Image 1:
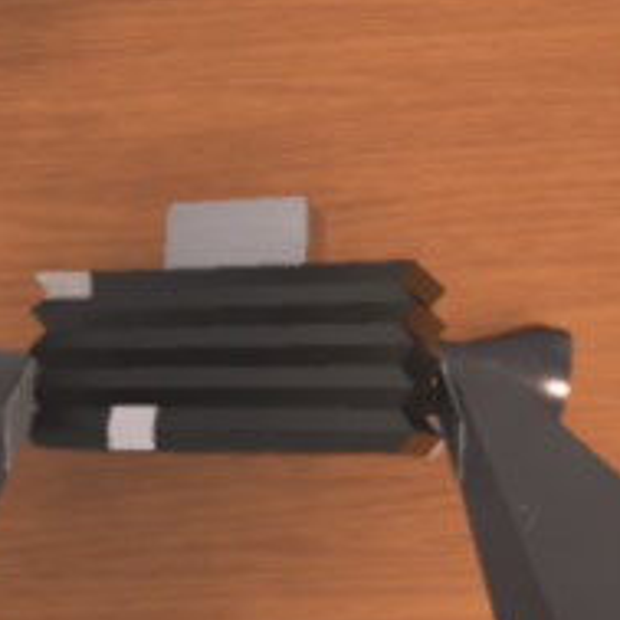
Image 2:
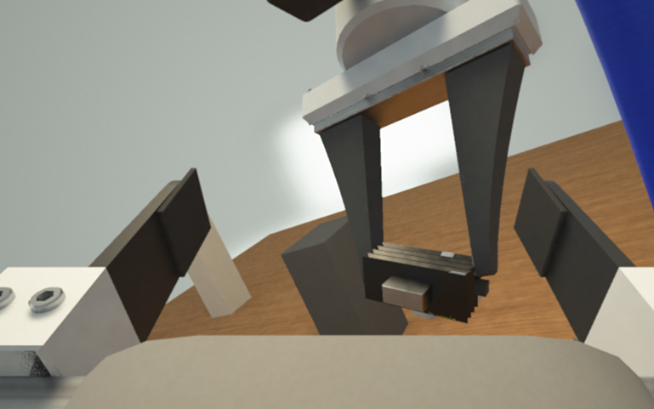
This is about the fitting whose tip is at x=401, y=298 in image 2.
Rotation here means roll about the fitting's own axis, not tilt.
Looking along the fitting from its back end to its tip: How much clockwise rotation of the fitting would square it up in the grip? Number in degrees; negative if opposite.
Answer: +19
